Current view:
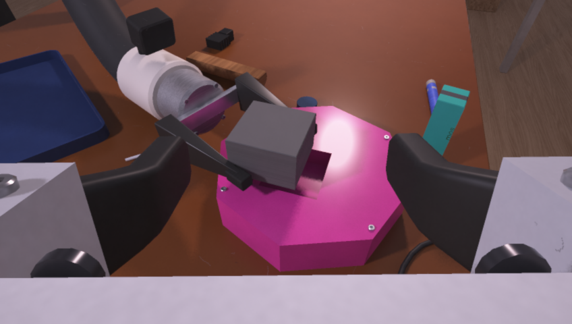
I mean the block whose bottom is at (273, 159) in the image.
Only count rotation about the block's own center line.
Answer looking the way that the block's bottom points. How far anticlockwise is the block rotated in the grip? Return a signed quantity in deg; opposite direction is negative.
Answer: +24
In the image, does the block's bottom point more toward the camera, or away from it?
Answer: Away
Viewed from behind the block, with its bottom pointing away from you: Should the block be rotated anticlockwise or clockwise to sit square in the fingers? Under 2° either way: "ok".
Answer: Clockwise
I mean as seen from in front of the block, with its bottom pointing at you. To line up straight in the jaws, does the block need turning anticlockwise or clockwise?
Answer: Anticlockwise
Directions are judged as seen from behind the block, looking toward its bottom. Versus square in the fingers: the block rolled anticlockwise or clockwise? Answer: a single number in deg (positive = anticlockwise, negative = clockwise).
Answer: +24
